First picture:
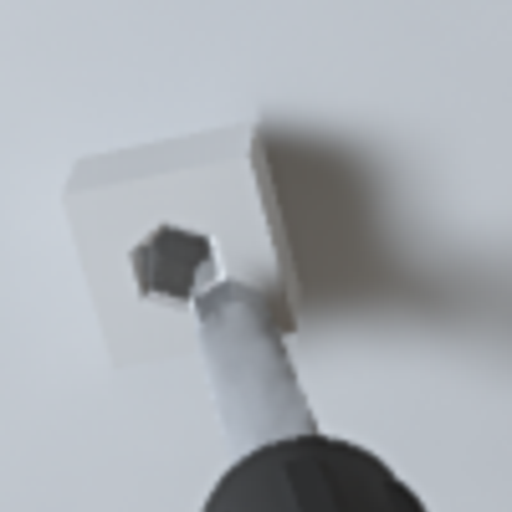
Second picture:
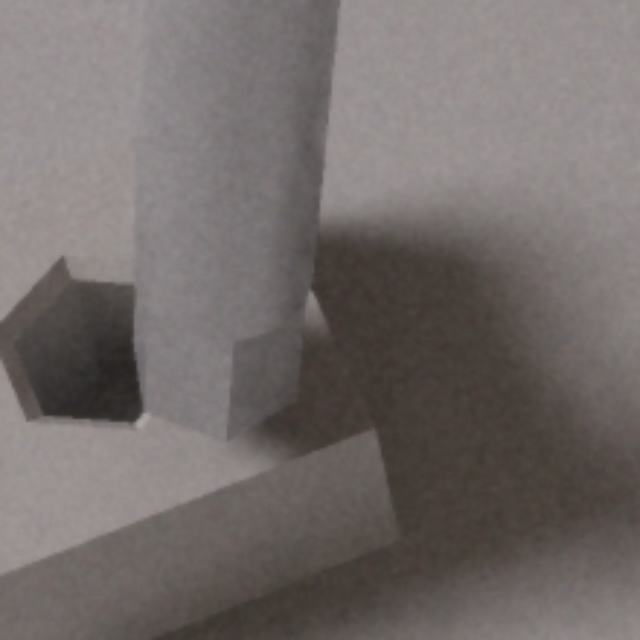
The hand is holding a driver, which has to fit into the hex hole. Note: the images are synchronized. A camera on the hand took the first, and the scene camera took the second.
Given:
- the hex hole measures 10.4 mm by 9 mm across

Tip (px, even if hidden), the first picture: (227, 313)
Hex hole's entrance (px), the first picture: (178, 267)
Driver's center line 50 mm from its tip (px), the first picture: (288, 485)
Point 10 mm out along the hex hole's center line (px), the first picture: (169, 300)
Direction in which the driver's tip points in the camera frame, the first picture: [-0.19, -0.24, 0.95]
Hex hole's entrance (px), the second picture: (100, 341)
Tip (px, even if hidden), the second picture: (214, 377)
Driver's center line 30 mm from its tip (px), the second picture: (239, 25)
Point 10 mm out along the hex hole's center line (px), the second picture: (70, 248)
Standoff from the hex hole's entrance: 2 mm
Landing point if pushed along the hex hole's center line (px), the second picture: (220, 397)
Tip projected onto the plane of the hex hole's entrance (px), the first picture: (229, 305)

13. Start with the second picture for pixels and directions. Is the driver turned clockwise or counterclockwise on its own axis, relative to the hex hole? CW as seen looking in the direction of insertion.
Clockwise

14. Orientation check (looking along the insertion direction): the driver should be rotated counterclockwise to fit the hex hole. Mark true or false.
True

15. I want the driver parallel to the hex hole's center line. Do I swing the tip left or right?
Right

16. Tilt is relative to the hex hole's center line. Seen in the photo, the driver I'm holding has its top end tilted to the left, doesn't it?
No

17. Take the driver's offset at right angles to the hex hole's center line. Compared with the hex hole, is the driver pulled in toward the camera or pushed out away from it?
Pulled in

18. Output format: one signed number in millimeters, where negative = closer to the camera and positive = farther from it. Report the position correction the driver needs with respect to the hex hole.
6

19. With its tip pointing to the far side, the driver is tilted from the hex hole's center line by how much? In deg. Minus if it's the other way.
-3

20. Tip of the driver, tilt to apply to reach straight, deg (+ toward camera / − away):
-3°

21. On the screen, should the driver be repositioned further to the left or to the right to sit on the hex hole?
It should be repositioned further to the left.

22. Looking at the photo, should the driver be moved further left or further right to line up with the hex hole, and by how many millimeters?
Further left, 6 mm

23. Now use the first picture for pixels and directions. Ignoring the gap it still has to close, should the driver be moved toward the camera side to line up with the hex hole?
Yes
